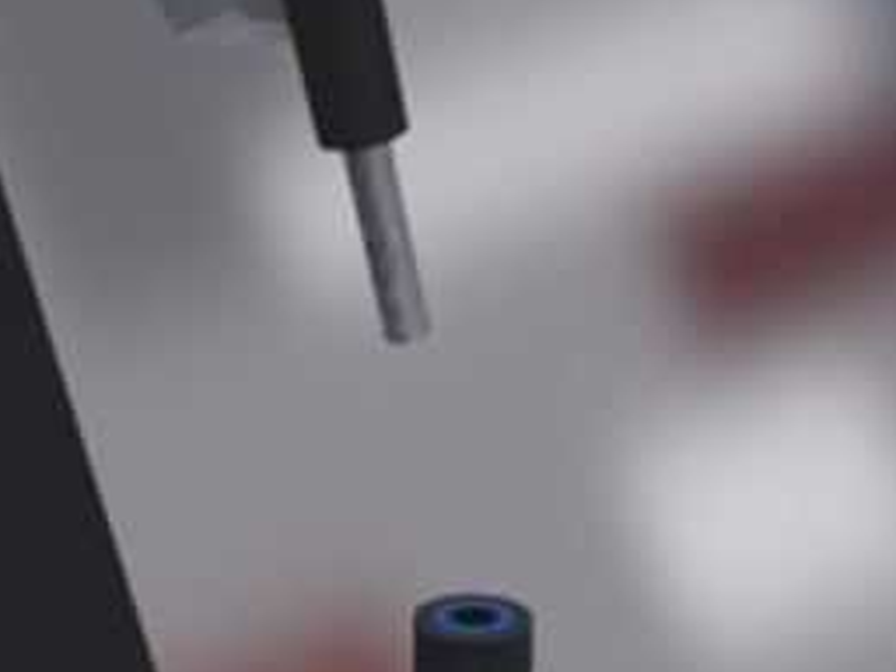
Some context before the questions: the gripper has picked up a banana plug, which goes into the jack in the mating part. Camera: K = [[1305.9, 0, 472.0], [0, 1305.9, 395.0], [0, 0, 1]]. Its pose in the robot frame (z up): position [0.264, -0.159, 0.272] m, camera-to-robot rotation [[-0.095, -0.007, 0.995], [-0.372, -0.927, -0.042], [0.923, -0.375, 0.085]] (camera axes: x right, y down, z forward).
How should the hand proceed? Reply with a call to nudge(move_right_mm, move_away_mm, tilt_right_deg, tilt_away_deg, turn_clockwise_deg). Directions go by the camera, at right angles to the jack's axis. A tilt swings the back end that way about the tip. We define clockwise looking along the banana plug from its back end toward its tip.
nudge(5.7, -6.2, 11, 15, 0)
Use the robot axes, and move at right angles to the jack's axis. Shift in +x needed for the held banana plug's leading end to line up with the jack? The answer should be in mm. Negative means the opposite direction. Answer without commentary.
-6.5
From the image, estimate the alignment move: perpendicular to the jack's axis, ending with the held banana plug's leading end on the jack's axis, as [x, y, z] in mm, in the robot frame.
[-6.5, -3.4, 4.3]
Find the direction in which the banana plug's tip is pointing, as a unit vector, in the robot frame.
[0.46, -0.88, -0.12]
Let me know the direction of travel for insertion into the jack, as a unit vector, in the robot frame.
[0.23, -0.90, -0.36]
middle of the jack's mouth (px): (473, 616)
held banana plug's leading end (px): (409, 338)
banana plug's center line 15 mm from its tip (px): (371, 171)
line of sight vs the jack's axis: 67°
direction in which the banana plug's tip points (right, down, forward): [0.17, 0.86, 0.48]
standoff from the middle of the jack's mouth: 22.6 mm
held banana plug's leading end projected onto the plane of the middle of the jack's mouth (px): (407, 588)
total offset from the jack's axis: 8.5 mm
